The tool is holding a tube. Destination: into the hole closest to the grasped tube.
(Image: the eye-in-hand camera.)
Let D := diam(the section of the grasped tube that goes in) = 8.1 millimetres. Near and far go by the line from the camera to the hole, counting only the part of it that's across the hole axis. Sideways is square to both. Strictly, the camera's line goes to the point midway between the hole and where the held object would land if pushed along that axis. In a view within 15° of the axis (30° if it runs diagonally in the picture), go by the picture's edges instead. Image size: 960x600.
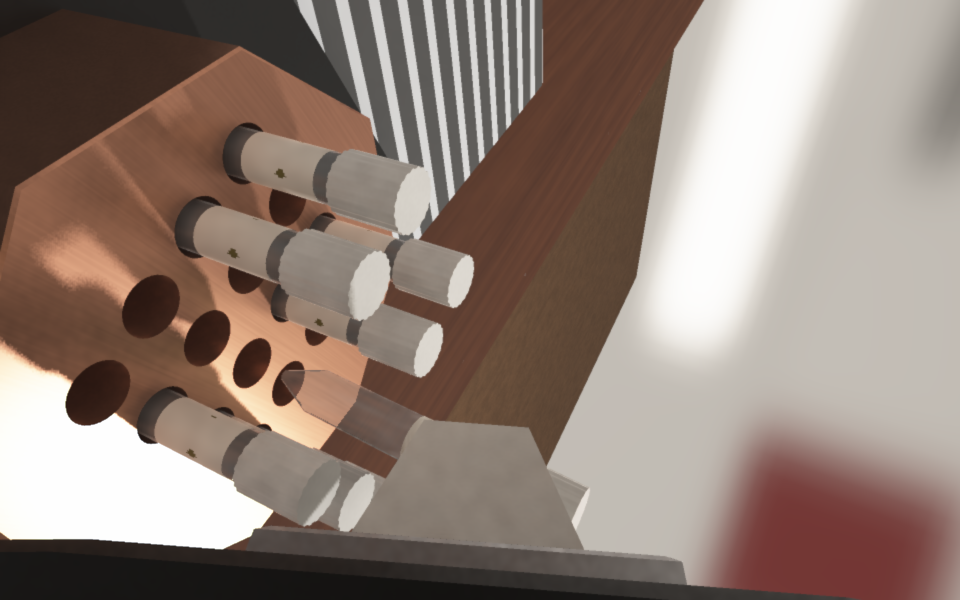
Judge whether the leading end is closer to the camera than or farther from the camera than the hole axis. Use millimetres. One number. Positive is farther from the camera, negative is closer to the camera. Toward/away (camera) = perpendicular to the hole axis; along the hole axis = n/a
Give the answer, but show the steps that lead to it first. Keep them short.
Leading end at (285, 375), hole at (252, 363)
Gap along the axis ≈ 9.4 mm
Pushed straight in, it lands at (244, 358)
Its miss has a component of 9.4 px closer to the camera
Scale that way ≈ 3.35 px/mm
Offset = 9.4 / 3.35 = 2.8 mm
So: -2.8

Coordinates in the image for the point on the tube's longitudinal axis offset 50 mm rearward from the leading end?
(539, 501)

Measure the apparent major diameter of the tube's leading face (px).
12 px

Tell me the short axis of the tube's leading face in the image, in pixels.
6 px

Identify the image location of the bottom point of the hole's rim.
(240, 387)

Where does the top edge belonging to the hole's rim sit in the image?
(264, 339)

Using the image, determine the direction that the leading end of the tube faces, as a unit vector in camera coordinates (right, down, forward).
[-0.87, -0.34, 0.35]

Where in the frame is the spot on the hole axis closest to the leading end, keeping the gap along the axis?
(292, 380)
